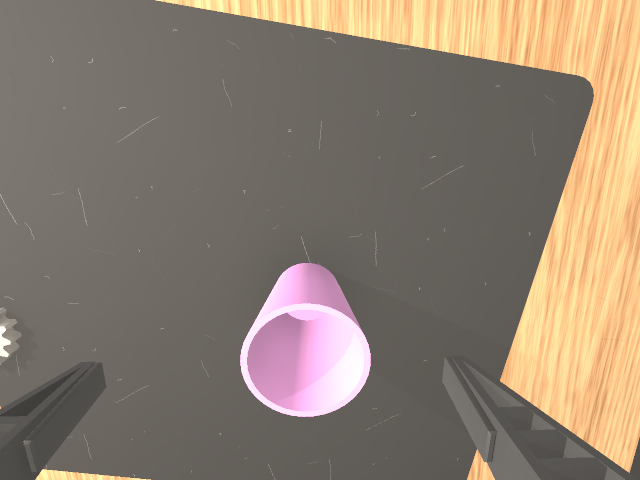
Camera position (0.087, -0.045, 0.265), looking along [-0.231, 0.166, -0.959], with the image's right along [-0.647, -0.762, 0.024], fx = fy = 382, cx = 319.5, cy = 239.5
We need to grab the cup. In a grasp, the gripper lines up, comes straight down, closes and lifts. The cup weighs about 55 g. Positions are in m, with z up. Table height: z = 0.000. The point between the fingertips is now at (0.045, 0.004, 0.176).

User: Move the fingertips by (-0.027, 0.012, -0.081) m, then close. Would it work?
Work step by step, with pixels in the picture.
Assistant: Open fingertips: (215, 321) and (399, 318)
Their height above the table: 0.095 m
Way in: clear.
Between the pads: nothing. They close 0.006 m short of it.
Answer: No.
